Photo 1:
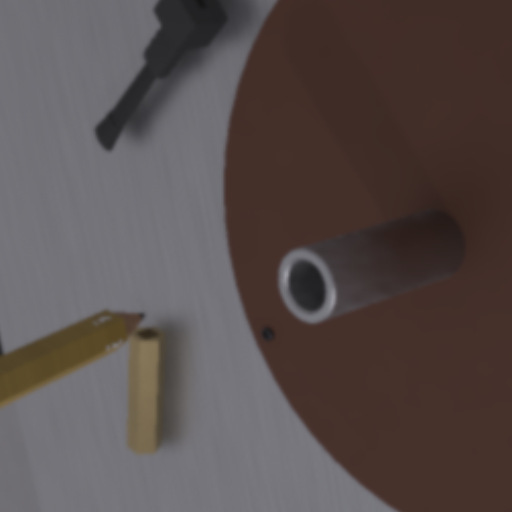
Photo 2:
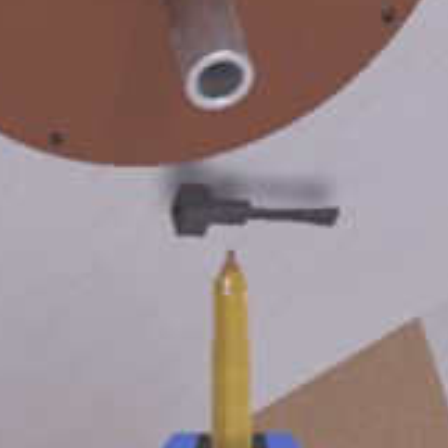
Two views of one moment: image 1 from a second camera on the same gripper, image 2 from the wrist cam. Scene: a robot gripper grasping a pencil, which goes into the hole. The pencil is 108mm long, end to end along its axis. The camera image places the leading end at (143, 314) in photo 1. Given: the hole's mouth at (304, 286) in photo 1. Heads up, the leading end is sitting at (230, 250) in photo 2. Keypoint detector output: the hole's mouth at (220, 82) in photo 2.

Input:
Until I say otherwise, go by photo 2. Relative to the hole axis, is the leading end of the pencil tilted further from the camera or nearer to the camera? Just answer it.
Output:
further
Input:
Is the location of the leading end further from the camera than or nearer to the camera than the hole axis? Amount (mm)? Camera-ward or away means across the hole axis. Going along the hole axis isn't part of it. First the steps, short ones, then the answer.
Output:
Photo 2: leading end at (230, 250), hole at (220, 82)
Photo 1: leading end at (143, 314), hole at (304, 286)
Let g be the gap along the axis, d the offset away from photo 2's camera, and s the offset to the right in photo 2
s ≈ -8.0 mm
In photo 2 it looks 32.5 mm out along the axis: 0.73 g + 0.68 d + 0.02 s = 32.5
In photo 1 it looks -4.4 mm across the axis (down is positive): -0.71 d + 0.7 s = -4.4
Solving: g = 46.3 mm, d = -1.7 mm
So: nearer, 1.7 mm
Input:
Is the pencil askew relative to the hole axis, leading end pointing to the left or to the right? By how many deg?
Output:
right, 10°
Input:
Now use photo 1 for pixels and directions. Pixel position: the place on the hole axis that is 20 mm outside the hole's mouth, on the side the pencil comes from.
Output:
(234, 309)
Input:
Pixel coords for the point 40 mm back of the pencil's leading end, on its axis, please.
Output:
(8, 378)
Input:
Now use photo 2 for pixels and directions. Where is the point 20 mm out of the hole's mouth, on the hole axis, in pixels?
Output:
(239, 150)
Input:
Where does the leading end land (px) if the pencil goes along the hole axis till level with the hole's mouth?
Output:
(187, 87)
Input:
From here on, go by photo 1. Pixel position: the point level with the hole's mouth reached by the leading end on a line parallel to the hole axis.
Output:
(319, 259)
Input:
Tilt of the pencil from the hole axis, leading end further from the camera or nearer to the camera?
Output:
further
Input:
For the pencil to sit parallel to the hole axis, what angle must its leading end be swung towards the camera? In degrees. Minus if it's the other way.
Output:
19
